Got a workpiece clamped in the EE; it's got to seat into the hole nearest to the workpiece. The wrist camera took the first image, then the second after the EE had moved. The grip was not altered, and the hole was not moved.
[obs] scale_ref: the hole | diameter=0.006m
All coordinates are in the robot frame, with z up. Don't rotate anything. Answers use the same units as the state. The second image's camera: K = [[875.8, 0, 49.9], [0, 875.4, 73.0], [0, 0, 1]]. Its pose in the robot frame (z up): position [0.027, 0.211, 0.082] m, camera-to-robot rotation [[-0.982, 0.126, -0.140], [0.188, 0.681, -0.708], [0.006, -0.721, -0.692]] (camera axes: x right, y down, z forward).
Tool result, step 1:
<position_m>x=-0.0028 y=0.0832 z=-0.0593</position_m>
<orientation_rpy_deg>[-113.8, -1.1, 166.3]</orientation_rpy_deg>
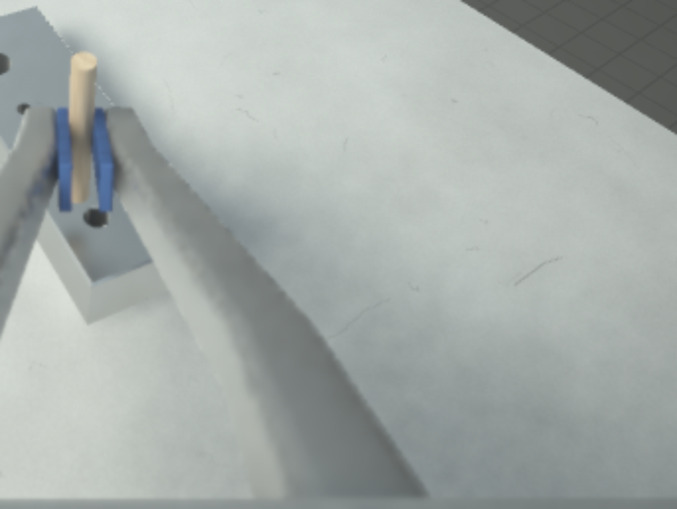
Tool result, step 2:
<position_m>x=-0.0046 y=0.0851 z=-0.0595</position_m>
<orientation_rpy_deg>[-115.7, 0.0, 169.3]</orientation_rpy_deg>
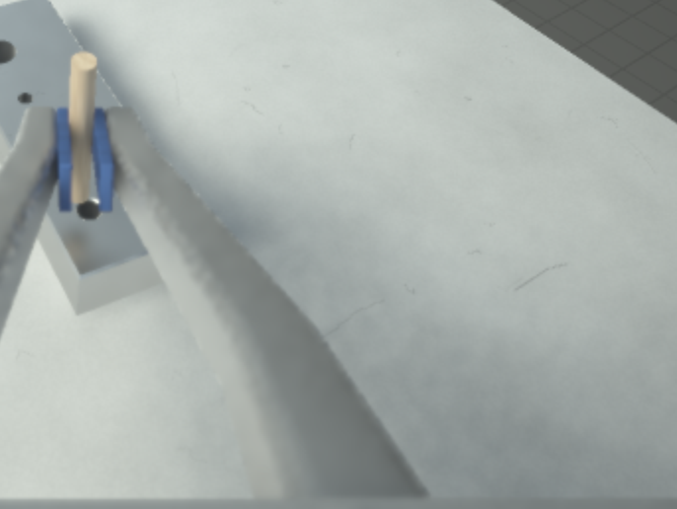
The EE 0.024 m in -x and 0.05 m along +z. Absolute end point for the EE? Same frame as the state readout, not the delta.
x=-0.0286 y=0.0851 z=-0.0095
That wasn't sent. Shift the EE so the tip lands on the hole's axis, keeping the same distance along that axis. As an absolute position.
x=-0.0079 y=0.0835 z=-0.0595
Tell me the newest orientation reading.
[-115.7, 0.0, 169.3]
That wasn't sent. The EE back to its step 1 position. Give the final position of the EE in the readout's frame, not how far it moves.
x=-0.0028 y=0.0832 z=-0.0593
